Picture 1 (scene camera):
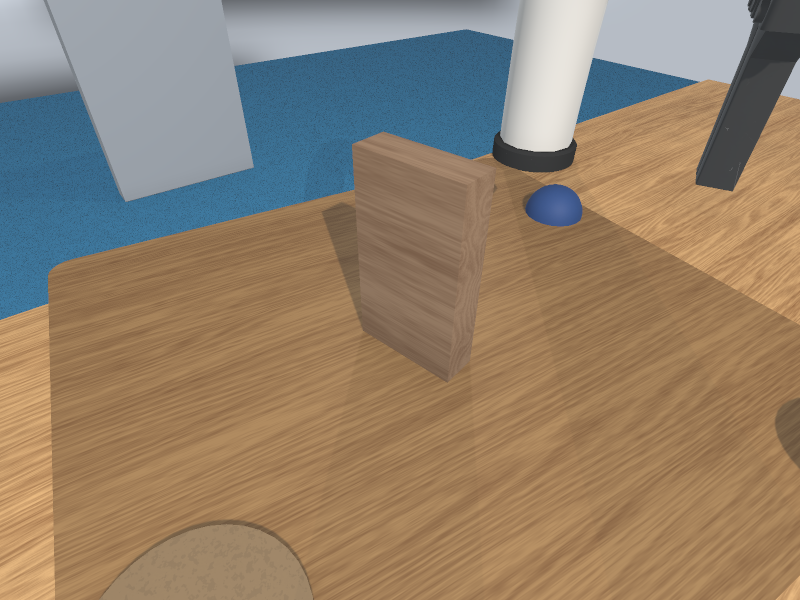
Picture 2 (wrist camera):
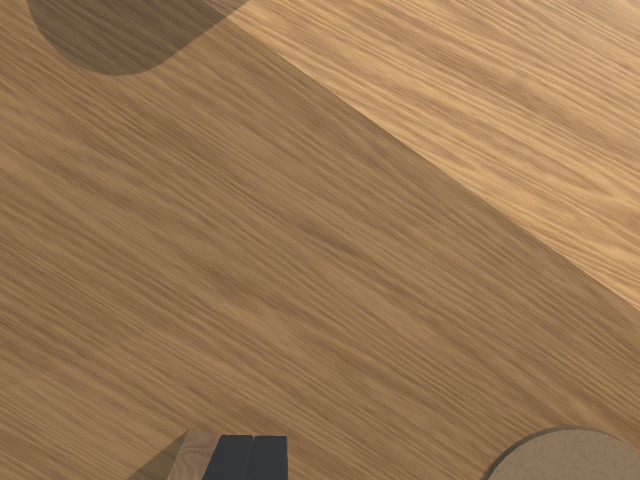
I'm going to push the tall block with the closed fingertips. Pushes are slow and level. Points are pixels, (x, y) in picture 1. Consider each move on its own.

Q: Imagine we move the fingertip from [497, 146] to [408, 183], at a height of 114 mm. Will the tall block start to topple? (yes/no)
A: yes

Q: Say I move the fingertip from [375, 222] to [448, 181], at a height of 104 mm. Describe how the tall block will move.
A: It starts to tip over.
